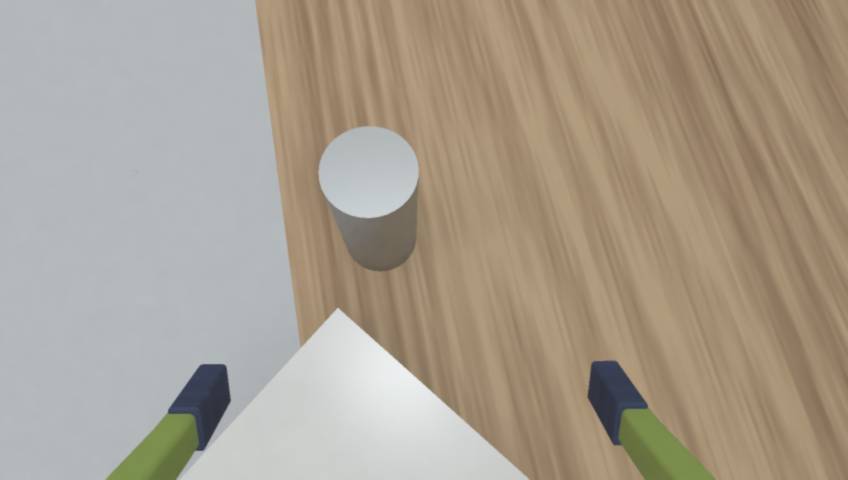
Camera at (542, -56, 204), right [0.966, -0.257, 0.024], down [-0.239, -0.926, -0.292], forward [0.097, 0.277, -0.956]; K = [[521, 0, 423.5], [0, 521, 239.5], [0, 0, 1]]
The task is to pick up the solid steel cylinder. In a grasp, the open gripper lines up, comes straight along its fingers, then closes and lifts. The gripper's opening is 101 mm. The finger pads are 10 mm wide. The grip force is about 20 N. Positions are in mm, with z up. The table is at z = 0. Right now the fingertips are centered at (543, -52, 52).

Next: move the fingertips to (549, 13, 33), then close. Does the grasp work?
Yes

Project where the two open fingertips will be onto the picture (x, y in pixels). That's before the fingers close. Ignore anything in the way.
(236, 194) and (524, 194)

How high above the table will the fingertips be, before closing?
33 mm

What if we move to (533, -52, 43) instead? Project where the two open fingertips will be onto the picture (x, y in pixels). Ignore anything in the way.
(205, 392) and (547, 389)

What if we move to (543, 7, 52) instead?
(200, 192) and (524, 192)
